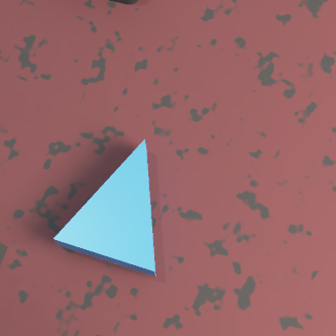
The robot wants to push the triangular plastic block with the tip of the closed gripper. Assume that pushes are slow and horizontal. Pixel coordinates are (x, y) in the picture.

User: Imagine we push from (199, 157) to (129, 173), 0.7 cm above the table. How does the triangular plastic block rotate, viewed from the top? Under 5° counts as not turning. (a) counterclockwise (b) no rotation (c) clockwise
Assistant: a
